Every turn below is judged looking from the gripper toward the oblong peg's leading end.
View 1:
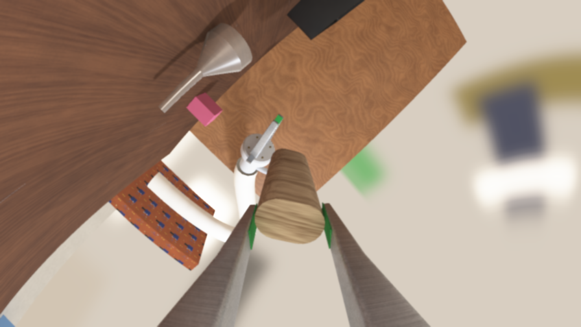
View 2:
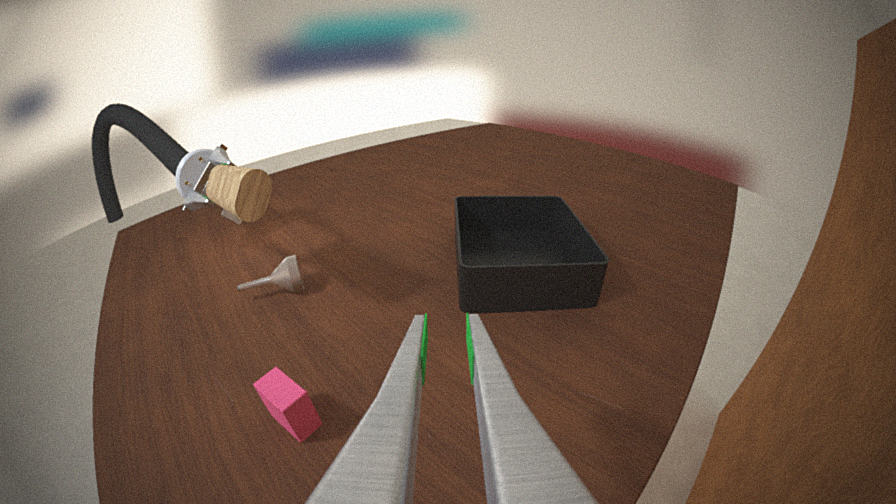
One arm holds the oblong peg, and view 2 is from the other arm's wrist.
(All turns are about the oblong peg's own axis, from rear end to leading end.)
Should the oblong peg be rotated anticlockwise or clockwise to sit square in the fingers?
anticlockwise
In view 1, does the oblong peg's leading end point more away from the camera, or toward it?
away
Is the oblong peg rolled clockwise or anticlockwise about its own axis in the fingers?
clockwise
